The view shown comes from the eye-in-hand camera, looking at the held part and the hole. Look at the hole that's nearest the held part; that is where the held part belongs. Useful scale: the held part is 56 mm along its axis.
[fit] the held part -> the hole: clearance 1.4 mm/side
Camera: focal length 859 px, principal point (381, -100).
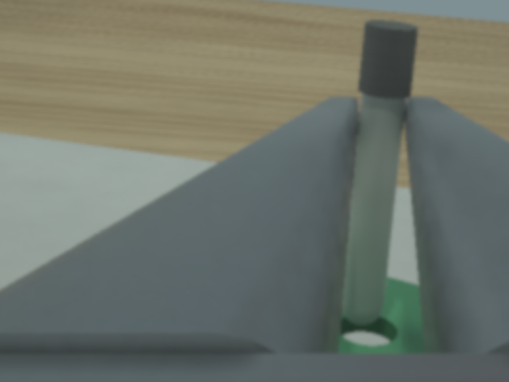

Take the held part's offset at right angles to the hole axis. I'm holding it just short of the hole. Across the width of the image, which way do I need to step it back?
To the right.

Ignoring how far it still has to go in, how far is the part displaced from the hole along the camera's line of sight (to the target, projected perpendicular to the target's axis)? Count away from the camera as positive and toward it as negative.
+2.0 mm
